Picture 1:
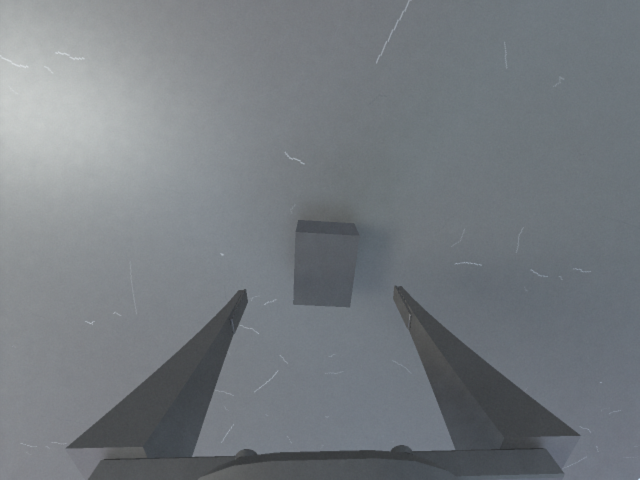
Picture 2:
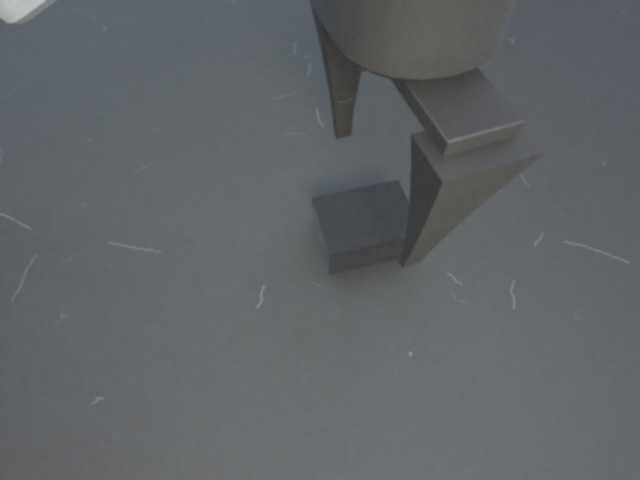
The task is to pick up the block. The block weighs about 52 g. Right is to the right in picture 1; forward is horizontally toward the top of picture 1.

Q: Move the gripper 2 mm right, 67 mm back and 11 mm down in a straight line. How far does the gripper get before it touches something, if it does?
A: All the way
